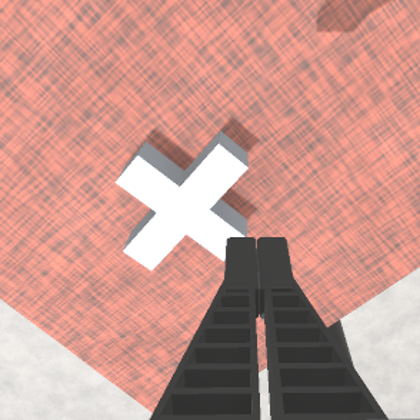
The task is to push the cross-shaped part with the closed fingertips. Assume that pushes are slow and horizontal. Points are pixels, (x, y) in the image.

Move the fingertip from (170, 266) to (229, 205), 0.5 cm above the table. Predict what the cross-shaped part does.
It slides, and turns counterclockwise by about 35° (seen from above).
